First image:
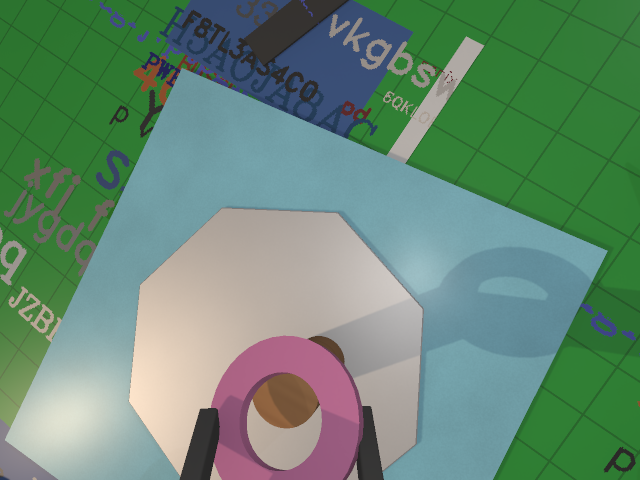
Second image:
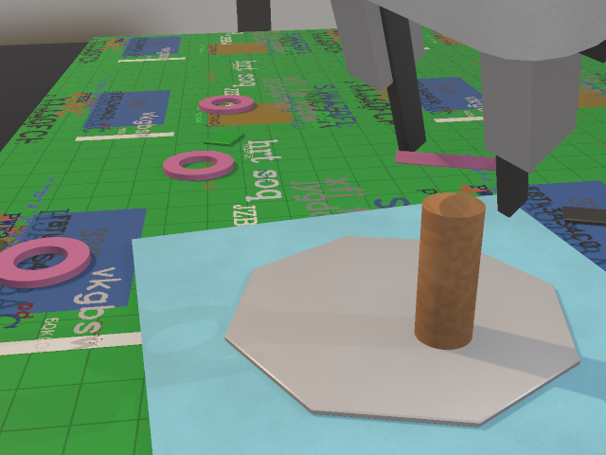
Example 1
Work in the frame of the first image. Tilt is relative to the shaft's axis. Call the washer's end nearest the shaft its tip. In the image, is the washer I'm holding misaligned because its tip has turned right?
Yes
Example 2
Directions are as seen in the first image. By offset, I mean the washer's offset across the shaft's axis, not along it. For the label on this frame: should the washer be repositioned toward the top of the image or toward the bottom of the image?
Top
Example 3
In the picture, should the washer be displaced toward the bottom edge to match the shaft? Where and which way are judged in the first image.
No
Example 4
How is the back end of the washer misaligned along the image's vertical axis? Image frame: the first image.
Tilted up
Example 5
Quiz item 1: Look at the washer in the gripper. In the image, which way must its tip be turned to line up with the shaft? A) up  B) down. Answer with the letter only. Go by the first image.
A
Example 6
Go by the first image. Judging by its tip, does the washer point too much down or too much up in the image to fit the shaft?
down
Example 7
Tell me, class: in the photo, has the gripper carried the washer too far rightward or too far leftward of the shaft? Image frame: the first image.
It has carried it too far rightward.
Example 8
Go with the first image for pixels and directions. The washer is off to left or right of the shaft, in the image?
Right
